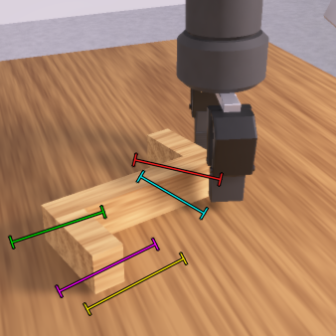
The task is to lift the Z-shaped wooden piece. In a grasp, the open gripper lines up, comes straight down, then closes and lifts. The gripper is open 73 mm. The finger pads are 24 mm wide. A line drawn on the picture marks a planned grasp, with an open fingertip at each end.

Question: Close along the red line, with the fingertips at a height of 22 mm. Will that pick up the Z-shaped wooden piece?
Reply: Yes
